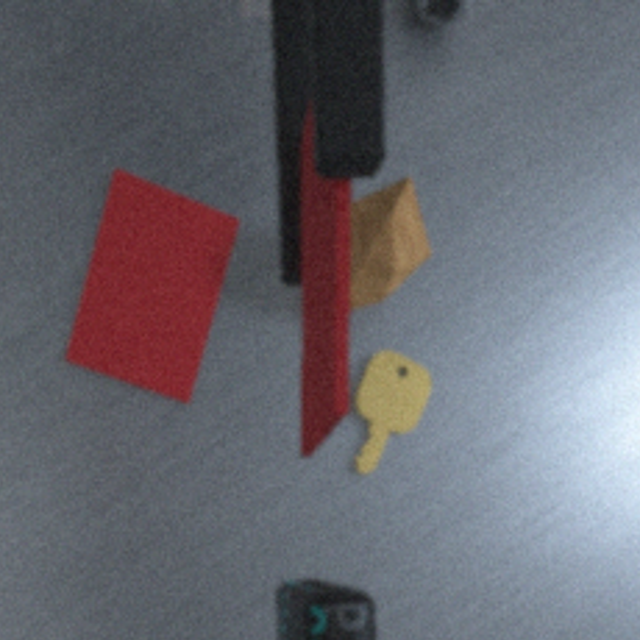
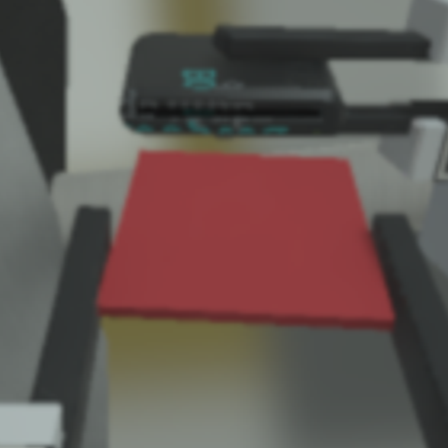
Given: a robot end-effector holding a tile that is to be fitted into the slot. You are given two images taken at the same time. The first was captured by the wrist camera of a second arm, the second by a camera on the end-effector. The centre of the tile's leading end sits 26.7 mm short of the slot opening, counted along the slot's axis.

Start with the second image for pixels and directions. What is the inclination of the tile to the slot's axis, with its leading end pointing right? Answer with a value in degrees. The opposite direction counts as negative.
2
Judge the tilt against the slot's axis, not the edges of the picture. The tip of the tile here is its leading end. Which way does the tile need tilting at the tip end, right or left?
Left
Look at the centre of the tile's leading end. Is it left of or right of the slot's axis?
right
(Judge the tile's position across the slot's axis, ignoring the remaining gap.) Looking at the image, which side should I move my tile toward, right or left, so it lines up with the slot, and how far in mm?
Left, 2 mm
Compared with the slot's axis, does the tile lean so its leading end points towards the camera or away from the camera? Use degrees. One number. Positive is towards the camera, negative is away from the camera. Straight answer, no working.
-3
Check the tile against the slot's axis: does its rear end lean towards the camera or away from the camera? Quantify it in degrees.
3° towards
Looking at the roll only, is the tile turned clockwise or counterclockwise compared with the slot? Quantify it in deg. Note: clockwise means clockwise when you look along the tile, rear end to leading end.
1° clockwise
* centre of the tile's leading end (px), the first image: (321, 438)
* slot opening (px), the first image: (319, 584)
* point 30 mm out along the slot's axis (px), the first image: (315, 421)
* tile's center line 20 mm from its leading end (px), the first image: (322, 325)
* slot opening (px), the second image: (229, 113)
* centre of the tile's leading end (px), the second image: (243, 158)
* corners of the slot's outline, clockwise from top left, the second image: (135, 106), (323, 109), (322, 120), (135, 117)
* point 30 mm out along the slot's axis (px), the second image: (234, 168)
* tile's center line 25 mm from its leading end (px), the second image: (243, 208)
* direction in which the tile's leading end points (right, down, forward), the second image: [0.05, -0.46, 0.88]
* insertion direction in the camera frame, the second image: [0.00, -0.51, 0.86]
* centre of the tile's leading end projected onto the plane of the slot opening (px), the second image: (238, 110)
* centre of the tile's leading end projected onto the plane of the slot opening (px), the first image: (325, 585)
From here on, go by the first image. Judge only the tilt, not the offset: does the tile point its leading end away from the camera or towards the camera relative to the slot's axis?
towards
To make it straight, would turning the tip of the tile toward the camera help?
No
